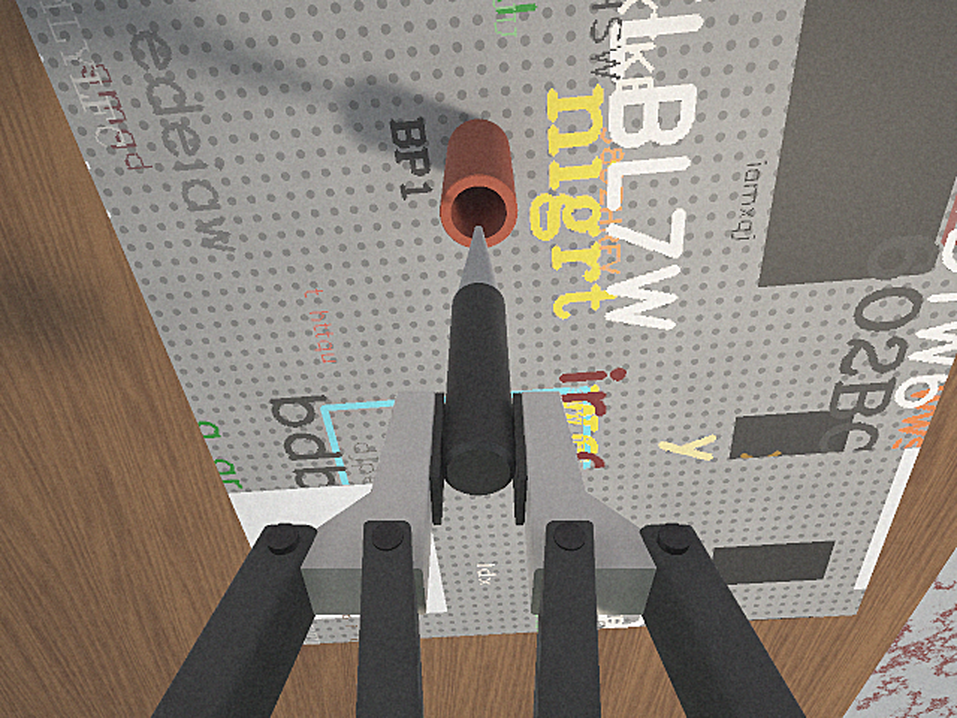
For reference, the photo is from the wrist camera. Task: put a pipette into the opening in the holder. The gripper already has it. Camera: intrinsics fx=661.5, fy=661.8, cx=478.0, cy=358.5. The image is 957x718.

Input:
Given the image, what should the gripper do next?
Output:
It's lined up and straight, so push it straight in.

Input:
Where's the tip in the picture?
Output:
(478, 229)

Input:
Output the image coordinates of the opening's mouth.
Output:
(478, 213)

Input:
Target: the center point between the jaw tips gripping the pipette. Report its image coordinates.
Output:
(478, 415)

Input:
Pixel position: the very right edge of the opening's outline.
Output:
(506, 213)

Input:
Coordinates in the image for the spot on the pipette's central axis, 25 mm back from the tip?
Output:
(478, 267)

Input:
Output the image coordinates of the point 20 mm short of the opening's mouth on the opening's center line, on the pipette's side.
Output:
(478, 239)

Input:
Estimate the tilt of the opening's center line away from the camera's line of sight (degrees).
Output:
22

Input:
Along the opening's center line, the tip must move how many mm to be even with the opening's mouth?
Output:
14.9 mm

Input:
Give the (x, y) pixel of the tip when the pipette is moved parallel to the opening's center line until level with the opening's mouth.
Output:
(478, 210)

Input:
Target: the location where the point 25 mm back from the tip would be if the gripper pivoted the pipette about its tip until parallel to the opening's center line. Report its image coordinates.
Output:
(478, 267)
